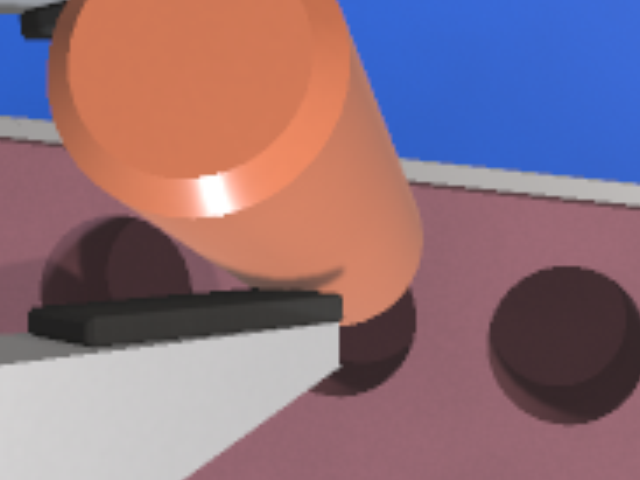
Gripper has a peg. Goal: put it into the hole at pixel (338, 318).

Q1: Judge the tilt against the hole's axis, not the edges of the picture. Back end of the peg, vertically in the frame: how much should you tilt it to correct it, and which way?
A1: 12°, down
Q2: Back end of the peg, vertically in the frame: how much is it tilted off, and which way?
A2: 12°, up
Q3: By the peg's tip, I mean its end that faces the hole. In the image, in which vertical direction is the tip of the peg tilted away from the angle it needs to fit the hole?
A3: Down
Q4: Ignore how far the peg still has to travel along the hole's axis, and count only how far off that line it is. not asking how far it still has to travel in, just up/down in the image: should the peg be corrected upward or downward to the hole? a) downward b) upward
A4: a
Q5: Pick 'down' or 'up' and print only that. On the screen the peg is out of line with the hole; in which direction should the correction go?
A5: down
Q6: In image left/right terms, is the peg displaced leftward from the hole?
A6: No
